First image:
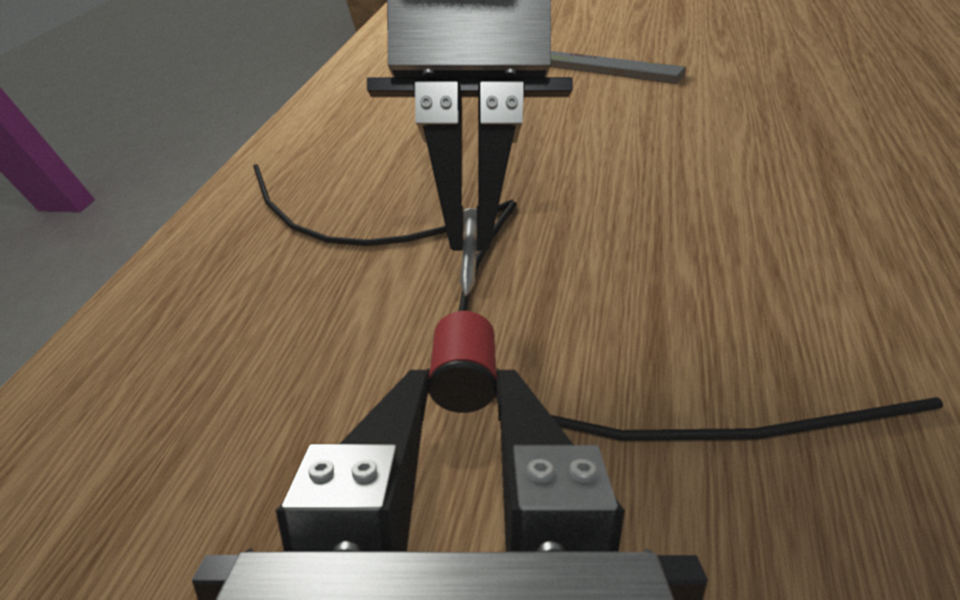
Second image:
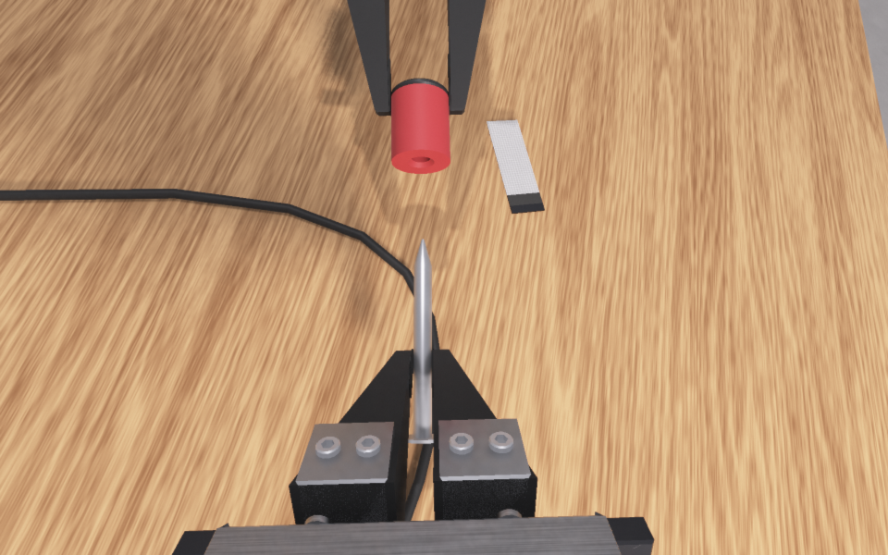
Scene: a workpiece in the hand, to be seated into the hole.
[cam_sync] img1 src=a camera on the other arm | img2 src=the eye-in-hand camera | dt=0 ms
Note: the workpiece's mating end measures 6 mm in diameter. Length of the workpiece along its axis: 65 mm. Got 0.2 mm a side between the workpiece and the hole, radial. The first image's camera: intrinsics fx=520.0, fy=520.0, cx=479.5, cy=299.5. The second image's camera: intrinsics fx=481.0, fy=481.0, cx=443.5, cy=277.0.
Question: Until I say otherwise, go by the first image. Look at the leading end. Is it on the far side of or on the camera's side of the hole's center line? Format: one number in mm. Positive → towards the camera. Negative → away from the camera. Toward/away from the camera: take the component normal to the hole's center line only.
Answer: -2
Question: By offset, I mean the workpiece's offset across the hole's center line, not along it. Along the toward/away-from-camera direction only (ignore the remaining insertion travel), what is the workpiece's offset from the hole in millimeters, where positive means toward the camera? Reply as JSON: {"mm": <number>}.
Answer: {"mm": -2}
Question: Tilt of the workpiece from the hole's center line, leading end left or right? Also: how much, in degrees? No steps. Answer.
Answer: 1° left
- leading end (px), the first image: (466, 294)
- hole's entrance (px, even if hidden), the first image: (464, 335)
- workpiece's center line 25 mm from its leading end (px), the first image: (468, 261)
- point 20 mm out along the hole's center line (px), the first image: (465, 301)
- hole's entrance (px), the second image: (421, 162)
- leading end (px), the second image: (422, 239)
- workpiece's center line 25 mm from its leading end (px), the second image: (422, 313)
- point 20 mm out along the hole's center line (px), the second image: (422, 218)
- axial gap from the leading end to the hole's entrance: 27 mm
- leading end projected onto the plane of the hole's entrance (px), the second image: (421, 164)
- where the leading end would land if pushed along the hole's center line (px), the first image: (464, 339)
